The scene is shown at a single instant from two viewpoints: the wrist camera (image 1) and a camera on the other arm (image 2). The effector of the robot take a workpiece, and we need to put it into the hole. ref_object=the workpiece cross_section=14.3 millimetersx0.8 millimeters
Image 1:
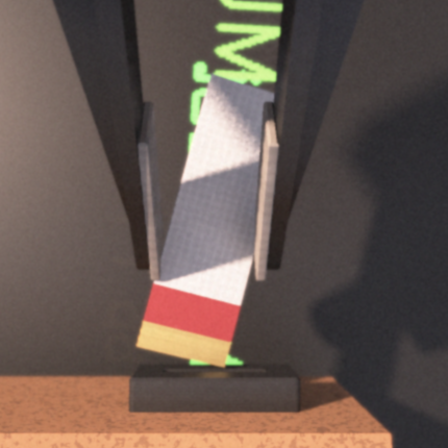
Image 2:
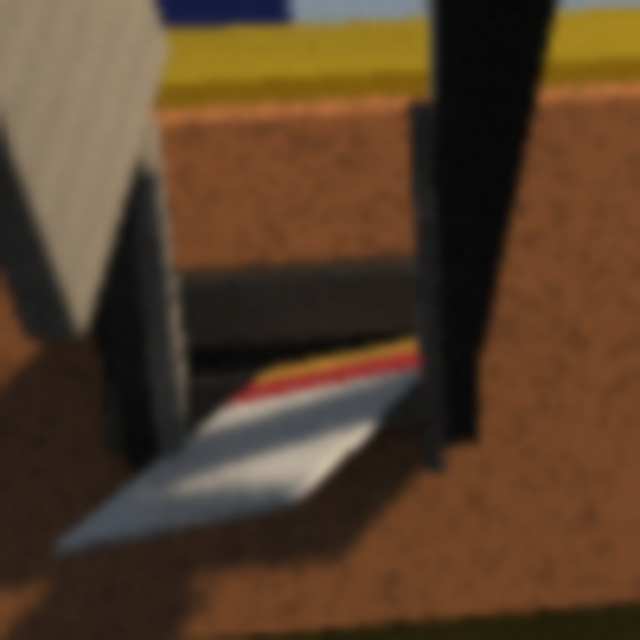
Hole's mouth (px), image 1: [214, 370]
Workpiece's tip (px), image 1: [181, 356]
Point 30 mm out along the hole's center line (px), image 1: [214, 180]
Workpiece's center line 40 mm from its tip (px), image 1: [245, 113]
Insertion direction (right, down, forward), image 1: [0.00, 1.00, -0.06]
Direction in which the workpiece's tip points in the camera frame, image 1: [-0.26, 0.96, -0.08]
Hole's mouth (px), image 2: [292, 357]
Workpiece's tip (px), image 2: [369, 355]
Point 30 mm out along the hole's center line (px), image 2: [286, 452]
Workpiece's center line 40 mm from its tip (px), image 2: [195, 505]
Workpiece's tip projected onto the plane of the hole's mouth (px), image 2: [369, 349]
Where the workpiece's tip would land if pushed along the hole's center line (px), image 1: [180, 370]
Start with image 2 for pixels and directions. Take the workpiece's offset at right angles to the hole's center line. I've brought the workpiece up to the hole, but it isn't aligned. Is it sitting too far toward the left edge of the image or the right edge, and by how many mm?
The right edge, 5.2 mm
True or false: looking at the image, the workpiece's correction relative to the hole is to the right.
False
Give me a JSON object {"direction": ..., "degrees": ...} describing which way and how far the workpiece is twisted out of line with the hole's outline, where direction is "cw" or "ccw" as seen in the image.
{"direction": "ccw", "degrees": 11}
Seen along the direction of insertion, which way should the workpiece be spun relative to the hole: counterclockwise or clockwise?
It should be spun clockwise.
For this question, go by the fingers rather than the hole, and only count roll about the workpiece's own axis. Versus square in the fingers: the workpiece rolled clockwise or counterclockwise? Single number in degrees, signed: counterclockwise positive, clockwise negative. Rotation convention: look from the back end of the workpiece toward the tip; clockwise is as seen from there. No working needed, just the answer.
11
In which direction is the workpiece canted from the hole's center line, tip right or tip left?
Right
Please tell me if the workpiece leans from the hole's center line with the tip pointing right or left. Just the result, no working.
Right
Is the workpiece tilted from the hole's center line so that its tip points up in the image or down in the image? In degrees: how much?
Up, 1°
